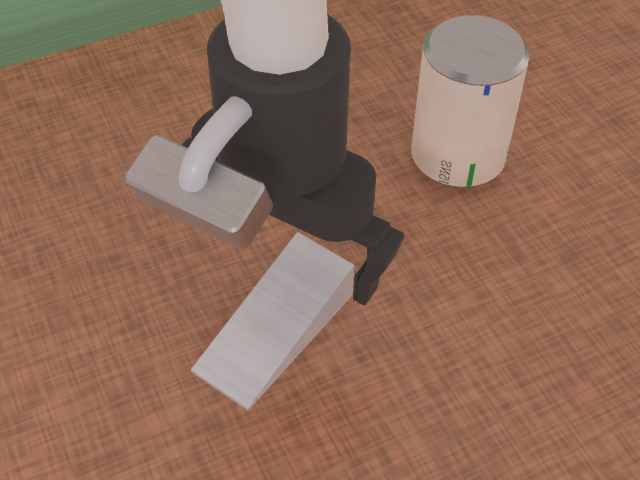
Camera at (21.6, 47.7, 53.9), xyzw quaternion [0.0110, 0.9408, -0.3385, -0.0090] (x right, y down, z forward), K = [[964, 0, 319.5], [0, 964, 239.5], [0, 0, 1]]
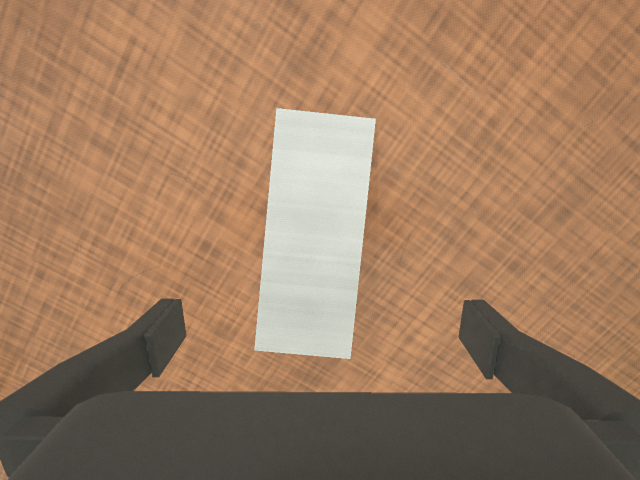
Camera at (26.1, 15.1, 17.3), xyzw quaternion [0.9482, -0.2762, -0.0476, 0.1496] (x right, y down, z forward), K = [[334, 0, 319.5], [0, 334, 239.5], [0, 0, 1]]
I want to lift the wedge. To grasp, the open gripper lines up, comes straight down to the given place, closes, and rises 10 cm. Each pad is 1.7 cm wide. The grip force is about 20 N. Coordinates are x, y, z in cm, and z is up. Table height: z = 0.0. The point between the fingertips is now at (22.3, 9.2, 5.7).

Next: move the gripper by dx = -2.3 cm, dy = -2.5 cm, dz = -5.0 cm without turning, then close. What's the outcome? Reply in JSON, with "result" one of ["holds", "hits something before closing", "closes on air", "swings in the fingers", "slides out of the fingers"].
{"result": "holds"}
